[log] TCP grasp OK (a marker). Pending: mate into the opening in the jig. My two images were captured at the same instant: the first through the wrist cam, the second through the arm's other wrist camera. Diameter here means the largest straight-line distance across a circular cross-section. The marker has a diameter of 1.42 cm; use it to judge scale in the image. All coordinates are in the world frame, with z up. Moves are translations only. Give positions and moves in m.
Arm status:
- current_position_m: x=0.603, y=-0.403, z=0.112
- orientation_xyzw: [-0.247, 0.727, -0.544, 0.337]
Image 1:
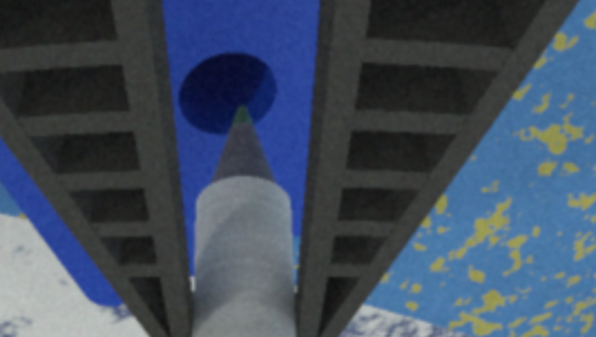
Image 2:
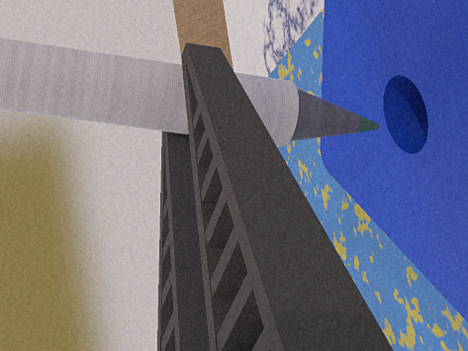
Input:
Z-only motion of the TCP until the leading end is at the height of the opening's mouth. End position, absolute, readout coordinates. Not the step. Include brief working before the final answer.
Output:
Now at x=0.603, y=-0.403, z=0.112
Move by x=0.000, y=0.000, z=-0.007
x: 0.603 + 0.000 = 0.603
y: -0.403 + 0.000 = -0.403
z: 0.112 - 0.007 = 0.105
Answer: x=0.603, y=-0.403, z=0.105
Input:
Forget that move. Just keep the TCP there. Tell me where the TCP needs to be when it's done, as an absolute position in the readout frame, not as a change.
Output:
x=0.603, y=-0.403, z=0.112
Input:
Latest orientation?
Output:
[-0.247, 0.727, -0.544, 0.337]
